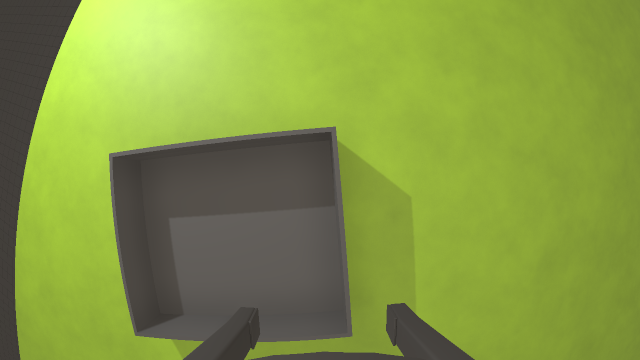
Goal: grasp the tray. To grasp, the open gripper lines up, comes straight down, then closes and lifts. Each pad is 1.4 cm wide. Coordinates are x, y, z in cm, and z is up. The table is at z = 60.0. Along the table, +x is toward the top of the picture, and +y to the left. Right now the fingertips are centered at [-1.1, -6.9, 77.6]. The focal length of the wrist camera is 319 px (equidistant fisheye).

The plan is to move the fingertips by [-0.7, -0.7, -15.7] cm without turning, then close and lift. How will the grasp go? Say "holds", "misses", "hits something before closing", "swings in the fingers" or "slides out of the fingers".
holds
